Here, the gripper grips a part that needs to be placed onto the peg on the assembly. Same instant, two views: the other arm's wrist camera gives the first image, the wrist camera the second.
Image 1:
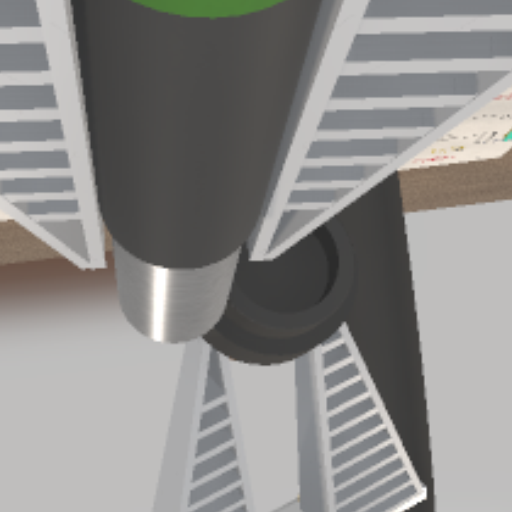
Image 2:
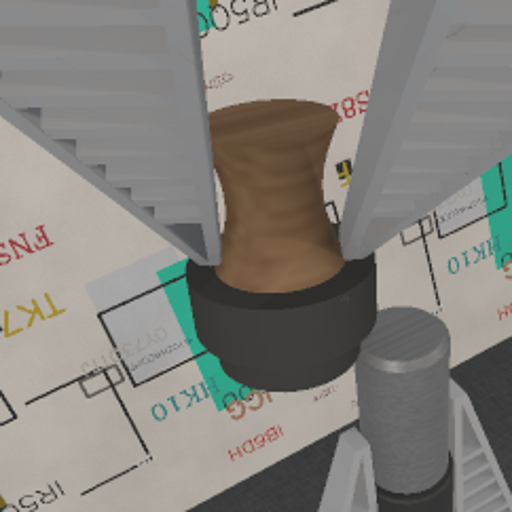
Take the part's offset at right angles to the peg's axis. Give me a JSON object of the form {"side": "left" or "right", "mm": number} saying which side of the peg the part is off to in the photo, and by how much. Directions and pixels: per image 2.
{"side": "left", "mm": 23}
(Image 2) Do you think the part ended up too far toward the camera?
Yes
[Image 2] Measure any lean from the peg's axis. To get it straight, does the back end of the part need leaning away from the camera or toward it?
Toward the camera
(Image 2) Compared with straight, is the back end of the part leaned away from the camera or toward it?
Away from the camera
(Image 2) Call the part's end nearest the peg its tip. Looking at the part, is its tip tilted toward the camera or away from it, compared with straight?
toward
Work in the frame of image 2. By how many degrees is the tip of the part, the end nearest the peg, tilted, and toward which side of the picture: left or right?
2° to the left
